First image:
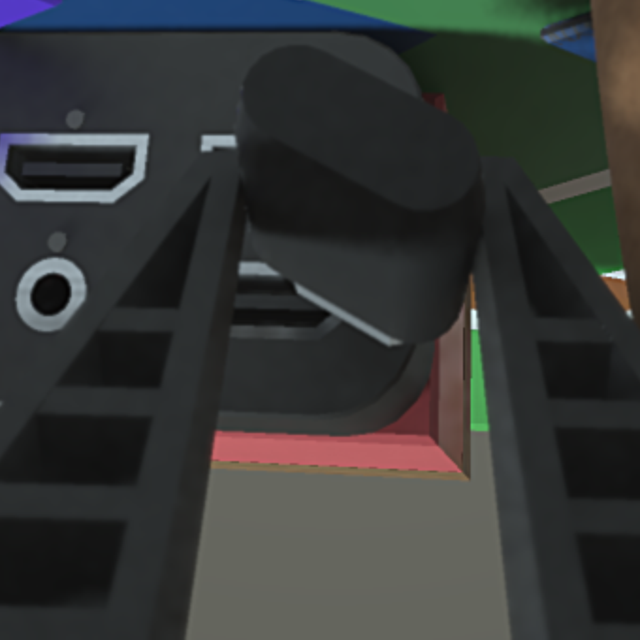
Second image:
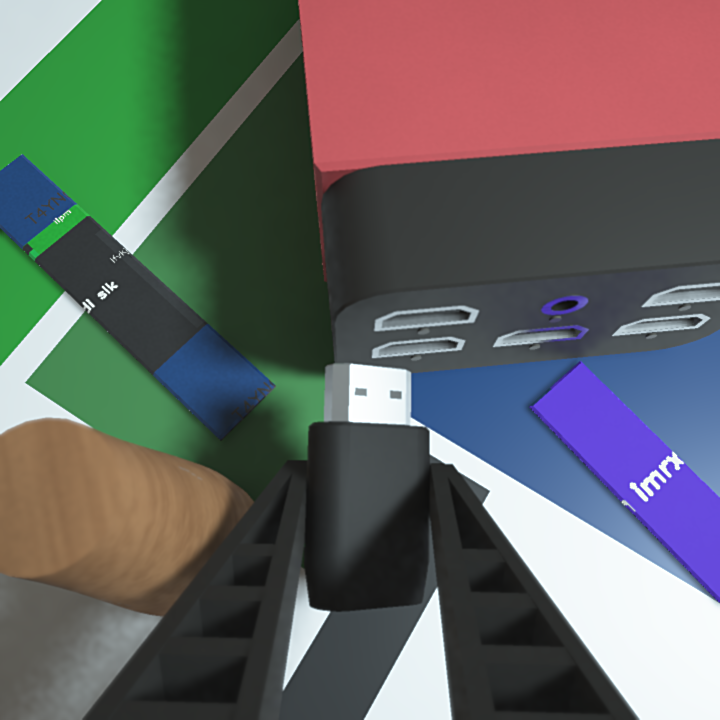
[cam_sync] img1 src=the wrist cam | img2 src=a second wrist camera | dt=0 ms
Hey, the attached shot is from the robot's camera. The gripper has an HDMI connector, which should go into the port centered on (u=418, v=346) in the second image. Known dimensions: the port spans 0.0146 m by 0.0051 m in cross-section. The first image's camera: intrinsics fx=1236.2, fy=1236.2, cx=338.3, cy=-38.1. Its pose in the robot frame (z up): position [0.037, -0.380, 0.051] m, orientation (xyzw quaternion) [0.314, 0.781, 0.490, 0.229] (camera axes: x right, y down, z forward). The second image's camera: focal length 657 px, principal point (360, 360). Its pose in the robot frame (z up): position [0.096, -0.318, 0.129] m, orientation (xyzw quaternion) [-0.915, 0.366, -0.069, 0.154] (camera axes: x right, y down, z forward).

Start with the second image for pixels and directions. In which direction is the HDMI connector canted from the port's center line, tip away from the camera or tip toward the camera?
Toward
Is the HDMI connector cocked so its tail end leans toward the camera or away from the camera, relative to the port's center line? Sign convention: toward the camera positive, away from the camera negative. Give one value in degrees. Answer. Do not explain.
-9.5
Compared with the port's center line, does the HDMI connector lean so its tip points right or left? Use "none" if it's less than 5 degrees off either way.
Right
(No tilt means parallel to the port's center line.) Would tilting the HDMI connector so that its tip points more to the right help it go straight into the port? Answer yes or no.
no
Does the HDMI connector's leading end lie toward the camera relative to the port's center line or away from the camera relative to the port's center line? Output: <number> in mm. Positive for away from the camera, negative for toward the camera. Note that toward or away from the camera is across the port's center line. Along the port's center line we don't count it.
-15.5
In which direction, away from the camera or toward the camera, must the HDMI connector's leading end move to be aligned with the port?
Away
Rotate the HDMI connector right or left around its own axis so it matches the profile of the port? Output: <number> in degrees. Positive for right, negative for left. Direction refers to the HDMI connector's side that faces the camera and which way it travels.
-26.9
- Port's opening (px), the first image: (277, 170)
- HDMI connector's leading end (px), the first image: (355, 299)
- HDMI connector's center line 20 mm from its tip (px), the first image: (356, 212)
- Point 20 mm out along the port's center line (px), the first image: (238, 111)
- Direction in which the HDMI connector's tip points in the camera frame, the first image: [0.00, 0.57, 0.82]
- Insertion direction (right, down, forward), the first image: [0.14, 0.42, 0.90]
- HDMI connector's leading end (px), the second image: (371, 367)
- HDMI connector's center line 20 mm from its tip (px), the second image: (369, 497)
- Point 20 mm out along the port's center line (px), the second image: (433, 454)
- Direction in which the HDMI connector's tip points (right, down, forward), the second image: [0.02, -0.99, 0.16]
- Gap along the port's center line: 8.0 mm
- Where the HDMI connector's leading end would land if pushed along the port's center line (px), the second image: (366, 320)
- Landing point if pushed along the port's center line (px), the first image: (364, 313)
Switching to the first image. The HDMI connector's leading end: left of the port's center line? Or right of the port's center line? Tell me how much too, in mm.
9.2 mm right
